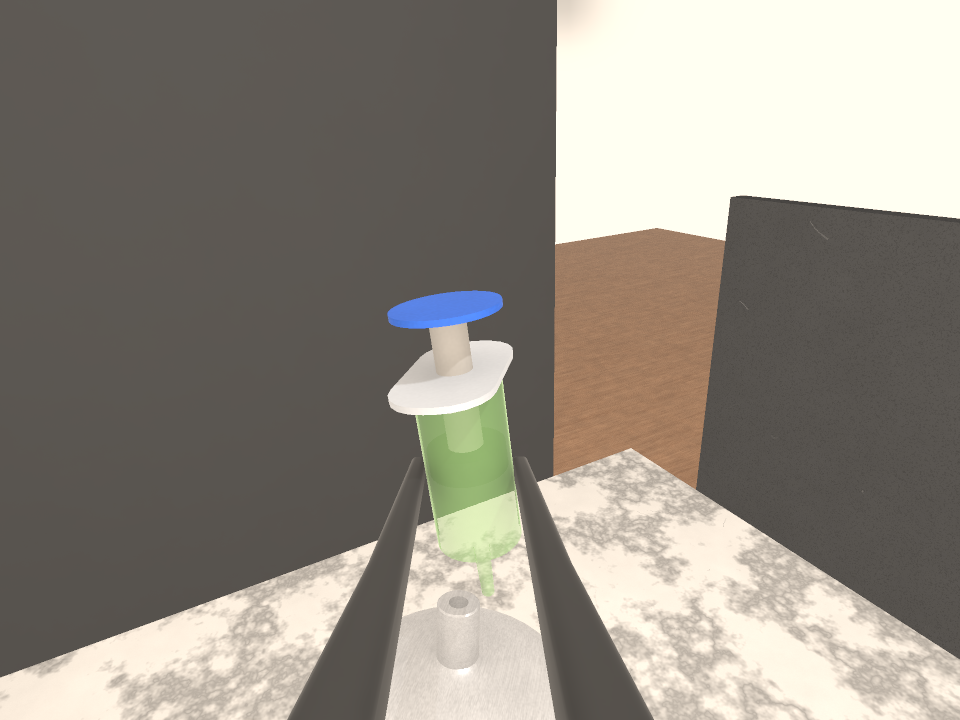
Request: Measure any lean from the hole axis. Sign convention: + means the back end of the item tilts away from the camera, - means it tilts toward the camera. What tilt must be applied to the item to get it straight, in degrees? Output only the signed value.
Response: +5.5

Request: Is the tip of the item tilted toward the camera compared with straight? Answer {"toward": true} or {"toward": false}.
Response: {"toward": false}

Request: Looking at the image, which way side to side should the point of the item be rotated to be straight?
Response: Left

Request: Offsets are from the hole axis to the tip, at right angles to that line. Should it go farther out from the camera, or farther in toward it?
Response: Farther in toward the camera, 2.2 mm.

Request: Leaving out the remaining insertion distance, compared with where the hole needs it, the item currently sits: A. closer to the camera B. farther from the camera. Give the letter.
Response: B

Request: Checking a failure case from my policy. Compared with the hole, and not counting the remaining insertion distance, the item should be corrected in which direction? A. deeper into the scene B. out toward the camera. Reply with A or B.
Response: B

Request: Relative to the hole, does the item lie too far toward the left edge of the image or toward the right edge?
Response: It lies too far toward the right edge.
